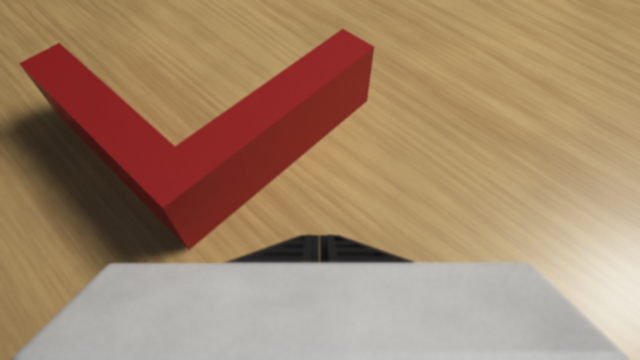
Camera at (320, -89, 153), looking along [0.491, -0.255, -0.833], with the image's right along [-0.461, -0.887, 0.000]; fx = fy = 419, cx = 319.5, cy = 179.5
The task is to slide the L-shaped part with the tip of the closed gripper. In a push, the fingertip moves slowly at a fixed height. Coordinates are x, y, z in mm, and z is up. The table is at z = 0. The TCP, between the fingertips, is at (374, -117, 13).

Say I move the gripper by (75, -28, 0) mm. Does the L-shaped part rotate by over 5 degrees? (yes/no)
yes
